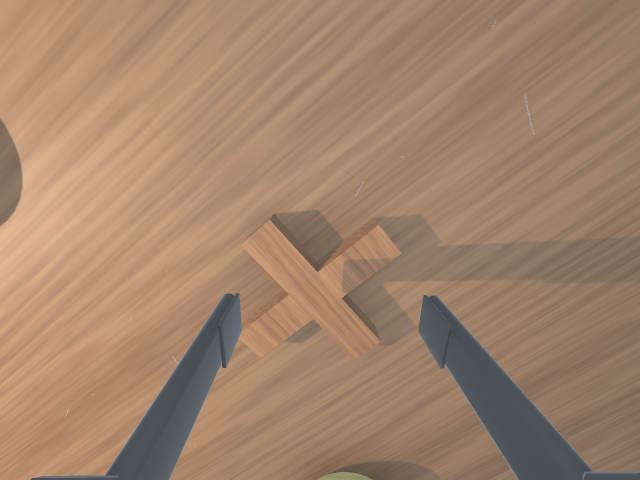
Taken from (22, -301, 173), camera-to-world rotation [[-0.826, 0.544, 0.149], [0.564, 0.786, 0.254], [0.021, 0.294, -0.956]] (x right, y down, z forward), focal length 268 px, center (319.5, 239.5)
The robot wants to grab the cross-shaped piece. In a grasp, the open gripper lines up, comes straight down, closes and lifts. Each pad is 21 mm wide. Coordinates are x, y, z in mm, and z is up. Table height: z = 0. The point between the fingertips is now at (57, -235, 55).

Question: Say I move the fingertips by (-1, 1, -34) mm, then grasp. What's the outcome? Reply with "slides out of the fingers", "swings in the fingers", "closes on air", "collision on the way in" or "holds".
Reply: closes on air

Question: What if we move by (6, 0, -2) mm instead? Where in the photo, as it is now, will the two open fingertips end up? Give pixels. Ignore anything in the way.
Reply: (233, 314) and (409, 316)

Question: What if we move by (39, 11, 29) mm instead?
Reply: (168, 412) and (378, 412)

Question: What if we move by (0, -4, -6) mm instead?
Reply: (238, 299) and (412, 301)
